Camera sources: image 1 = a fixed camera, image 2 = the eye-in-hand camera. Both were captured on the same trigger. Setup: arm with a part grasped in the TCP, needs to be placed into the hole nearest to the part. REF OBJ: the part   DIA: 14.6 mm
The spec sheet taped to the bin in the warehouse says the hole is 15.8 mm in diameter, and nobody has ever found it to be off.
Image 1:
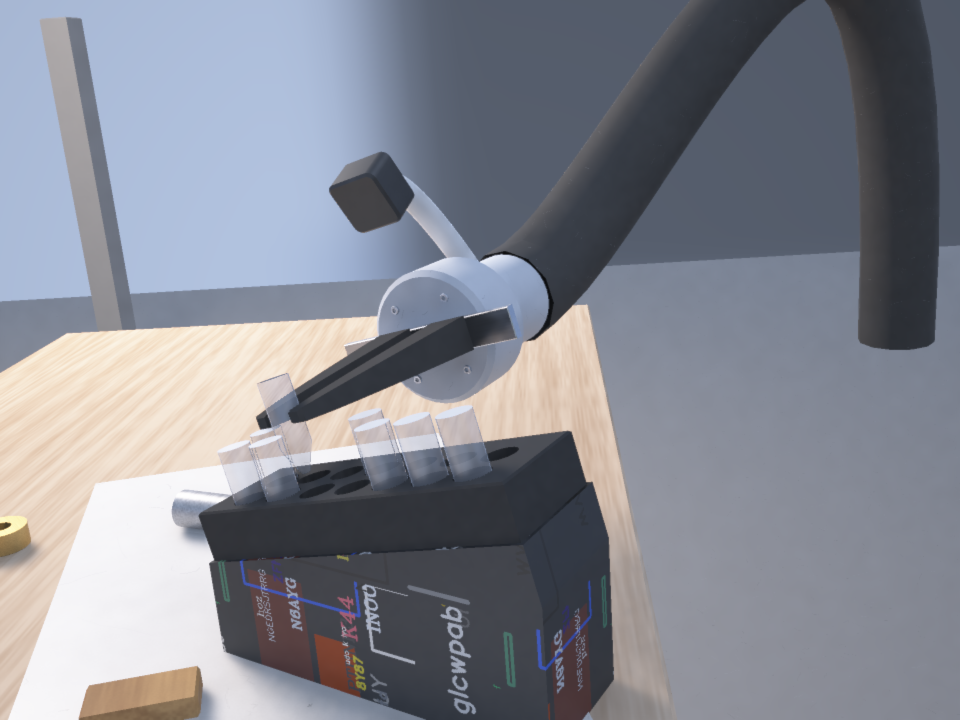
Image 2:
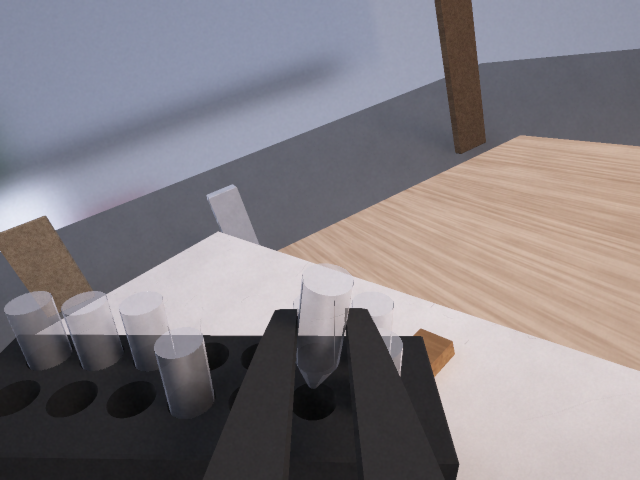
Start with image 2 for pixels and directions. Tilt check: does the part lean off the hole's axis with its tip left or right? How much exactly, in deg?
7° left
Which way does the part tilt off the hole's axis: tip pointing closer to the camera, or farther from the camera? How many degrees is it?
6° farther
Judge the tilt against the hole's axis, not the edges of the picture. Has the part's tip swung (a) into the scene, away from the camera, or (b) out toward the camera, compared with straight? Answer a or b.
a
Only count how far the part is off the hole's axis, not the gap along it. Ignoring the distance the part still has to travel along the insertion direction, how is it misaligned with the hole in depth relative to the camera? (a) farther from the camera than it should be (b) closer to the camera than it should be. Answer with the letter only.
a
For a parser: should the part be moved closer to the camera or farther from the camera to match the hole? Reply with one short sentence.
It should be moved closer to the camera.
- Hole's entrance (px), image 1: (313, 476)
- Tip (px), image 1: (306, 472)
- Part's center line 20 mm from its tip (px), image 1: (291, 430)
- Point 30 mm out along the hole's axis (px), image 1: (293, 414)
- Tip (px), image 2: (313, 384)
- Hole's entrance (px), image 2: (313, 400)
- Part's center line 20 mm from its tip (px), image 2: (319, 341)
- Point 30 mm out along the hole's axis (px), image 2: (310, 328)
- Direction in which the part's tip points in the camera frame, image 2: [-0.10, 0.84, 0.53]
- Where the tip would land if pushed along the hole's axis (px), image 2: (313, 391)
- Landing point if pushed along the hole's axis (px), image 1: (308, 480)
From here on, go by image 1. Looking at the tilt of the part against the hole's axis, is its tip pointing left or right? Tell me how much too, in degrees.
1° right
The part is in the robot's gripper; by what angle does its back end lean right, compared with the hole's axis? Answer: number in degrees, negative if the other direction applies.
-1
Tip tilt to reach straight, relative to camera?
9° away from the camera.
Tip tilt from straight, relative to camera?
9° toward the camera.
